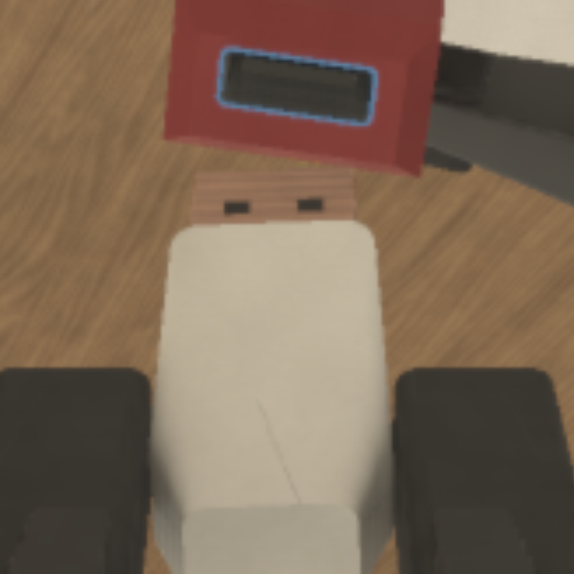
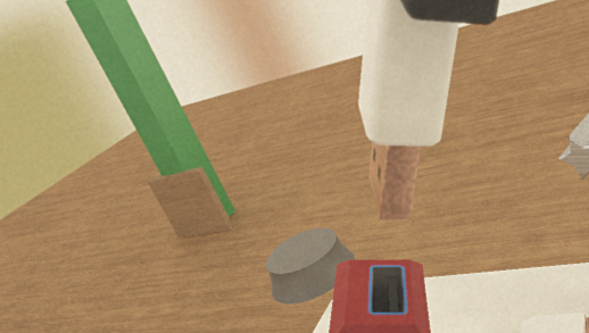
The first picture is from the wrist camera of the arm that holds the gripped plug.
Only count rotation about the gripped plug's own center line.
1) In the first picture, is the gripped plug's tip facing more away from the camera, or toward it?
away
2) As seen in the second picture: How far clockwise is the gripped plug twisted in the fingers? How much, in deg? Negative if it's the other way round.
-3
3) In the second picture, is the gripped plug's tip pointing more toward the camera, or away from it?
away
